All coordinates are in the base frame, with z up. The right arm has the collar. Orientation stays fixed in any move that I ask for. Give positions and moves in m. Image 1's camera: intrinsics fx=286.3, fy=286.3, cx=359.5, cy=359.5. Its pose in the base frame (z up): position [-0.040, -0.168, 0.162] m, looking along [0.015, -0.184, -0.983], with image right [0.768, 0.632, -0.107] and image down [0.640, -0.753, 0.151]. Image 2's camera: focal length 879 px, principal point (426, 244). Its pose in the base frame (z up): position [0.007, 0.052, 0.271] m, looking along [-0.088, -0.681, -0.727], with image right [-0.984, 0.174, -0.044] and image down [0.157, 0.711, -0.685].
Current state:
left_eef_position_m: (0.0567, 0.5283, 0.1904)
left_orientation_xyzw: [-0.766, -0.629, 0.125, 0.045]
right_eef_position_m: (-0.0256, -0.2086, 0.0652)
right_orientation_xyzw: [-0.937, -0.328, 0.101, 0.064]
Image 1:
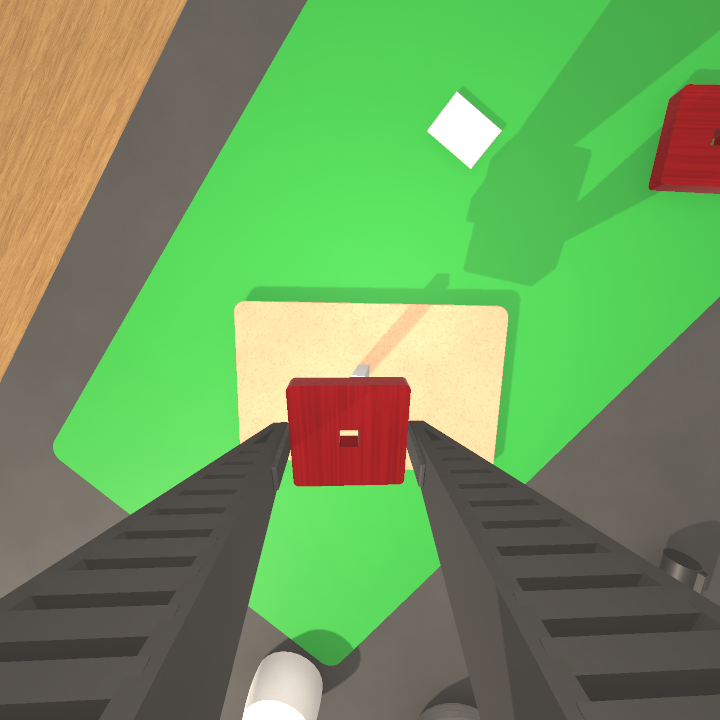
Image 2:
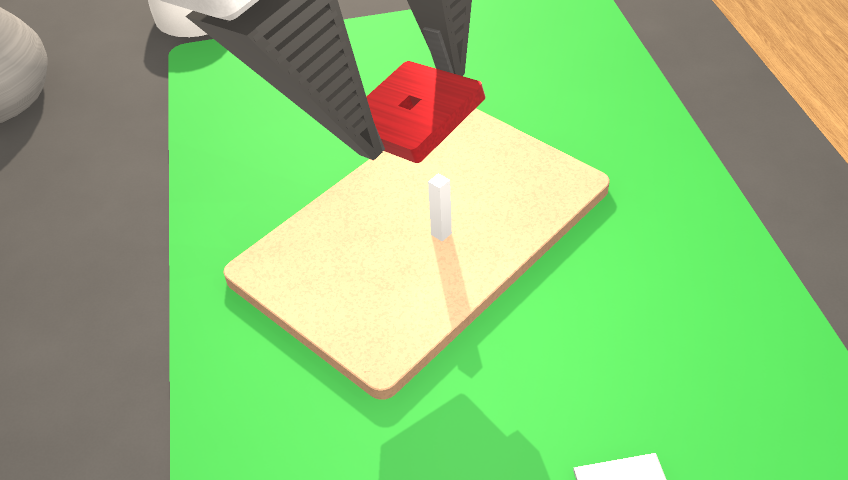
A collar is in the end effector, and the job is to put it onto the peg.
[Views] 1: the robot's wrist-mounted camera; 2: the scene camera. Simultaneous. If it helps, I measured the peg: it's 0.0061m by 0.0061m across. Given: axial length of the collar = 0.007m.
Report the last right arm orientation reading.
[-0.937, -0.328, 0.101, 0.064]
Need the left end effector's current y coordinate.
0.5283
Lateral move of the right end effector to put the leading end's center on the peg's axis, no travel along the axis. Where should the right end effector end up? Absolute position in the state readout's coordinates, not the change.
(-0.0324, -0.2003, 0.0652)
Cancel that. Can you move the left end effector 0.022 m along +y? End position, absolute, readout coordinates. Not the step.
(0.0567, 0.5503, 0.1904)
